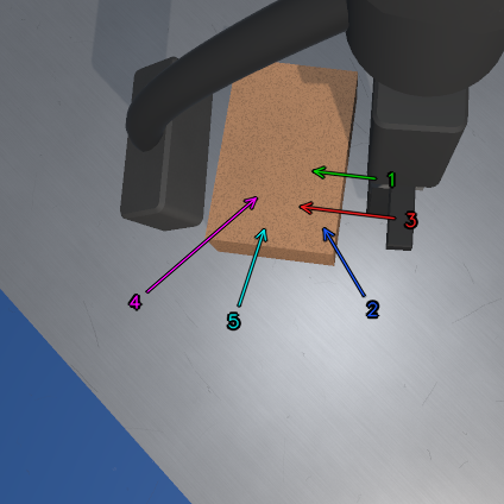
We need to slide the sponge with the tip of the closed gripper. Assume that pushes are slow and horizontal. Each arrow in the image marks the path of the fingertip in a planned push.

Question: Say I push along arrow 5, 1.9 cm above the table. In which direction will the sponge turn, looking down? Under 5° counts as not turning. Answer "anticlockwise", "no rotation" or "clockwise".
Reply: no rotation
